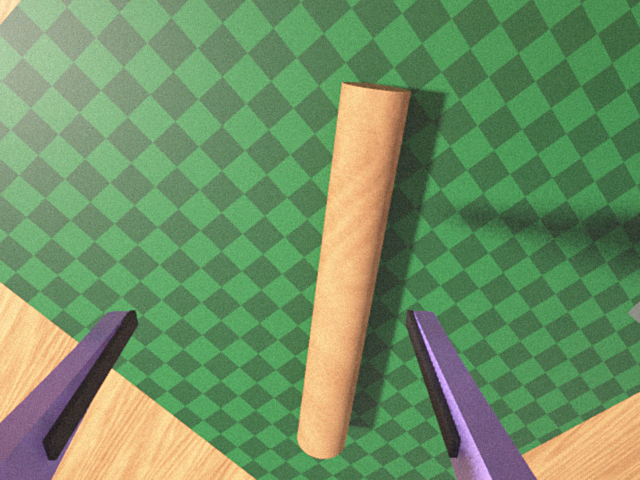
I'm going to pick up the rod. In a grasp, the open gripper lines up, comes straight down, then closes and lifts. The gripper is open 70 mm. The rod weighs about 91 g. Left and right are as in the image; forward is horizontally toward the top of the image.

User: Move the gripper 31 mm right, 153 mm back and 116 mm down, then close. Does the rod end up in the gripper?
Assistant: Yes

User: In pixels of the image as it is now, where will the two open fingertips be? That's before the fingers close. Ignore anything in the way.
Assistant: [290, 417] and [400, 416]
